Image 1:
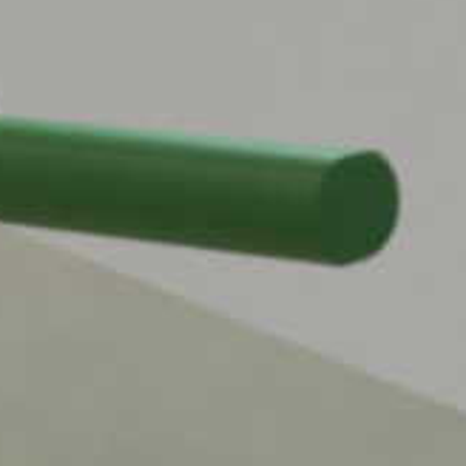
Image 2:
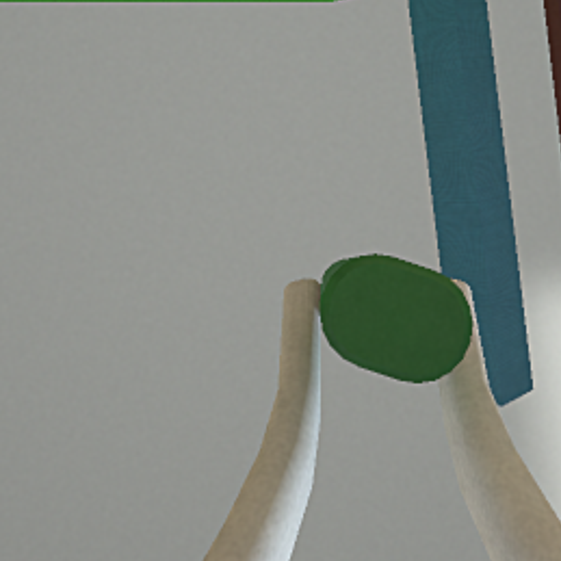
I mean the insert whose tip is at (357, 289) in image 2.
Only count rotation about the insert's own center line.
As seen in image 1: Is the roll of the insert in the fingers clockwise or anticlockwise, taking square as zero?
anticlockwise
